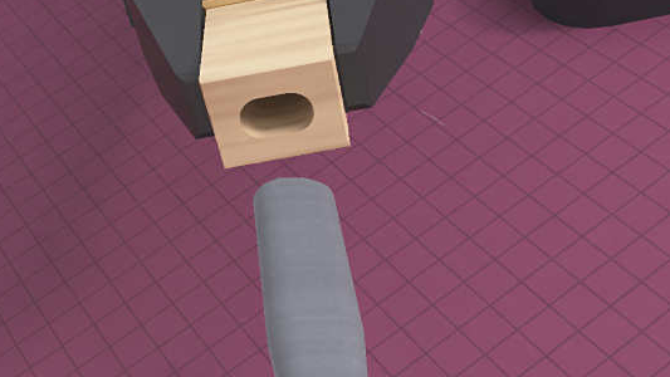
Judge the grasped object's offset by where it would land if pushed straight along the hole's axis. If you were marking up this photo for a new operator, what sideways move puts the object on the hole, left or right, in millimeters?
Left, 2.6 mm
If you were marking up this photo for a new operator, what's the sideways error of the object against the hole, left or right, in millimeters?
Right, 2.6 mm
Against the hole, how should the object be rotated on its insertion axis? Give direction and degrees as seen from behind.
Anticlockwise 16°
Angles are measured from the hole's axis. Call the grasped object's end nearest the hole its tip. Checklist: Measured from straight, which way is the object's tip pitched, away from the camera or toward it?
The tip is pitched 2° away from the camera.
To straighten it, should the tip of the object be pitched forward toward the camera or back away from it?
The tip should be pitched forward toward the camera.
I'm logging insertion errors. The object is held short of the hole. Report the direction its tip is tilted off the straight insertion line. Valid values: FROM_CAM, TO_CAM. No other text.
FROM_CAM
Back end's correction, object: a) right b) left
b
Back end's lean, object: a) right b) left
a
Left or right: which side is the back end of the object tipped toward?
Right
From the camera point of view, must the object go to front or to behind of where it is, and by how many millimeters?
To behind, 2.3 mm
